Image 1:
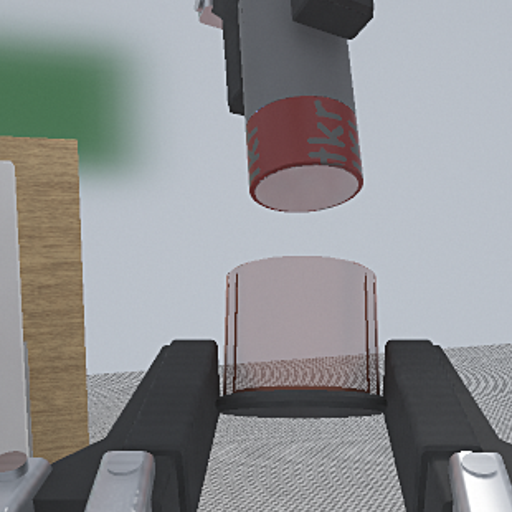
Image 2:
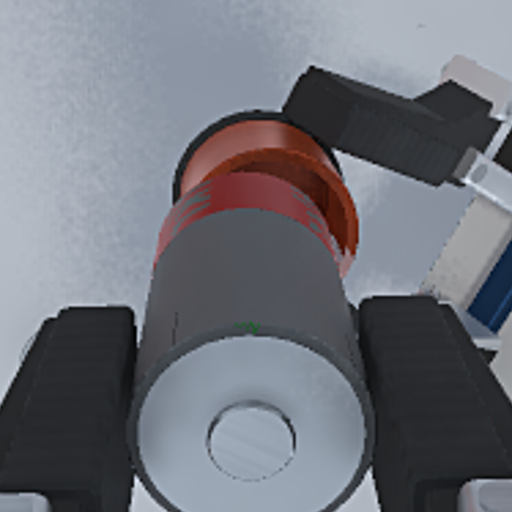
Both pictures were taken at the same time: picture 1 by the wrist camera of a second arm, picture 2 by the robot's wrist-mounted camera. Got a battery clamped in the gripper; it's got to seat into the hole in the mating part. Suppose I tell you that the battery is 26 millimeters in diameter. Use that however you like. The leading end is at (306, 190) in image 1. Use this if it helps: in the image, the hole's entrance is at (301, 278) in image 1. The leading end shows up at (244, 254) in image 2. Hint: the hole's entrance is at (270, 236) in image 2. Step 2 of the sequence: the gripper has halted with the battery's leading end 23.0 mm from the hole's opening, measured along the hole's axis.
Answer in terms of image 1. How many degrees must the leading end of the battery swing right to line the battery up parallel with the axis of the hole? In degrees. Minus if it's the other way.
-4.4
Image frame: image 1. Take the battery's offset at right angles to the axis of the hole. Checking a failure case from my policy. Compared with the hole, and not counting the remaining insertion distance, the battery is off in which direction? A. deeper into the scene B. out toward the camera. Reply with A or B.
A
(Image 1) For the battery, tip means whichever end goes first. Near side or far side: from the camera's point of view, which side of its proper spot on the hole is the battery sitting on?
Far side
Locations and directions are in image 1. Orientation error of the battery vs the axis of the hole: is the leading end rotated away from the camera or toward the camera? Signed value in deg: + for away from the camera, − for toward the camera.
-1.0
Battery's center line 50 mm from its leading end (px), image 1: (290, 6)
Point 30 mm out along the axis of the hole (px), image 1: (301, 146)
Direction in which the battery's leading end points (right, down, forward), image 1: [0.07, 0.96, -0.26]
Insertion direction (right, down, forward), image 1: [0.00, 0.97, -0.24]
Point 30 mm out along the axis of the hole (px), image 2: (289, 299)
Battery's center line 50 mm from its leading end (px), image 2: (251, 437)
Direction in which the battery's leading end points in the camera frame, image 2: [0.01, -0.37, 0.93]
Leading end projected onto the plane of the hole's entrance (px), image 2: (235, 211)
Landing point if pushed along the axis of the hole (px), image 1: (306, 288)
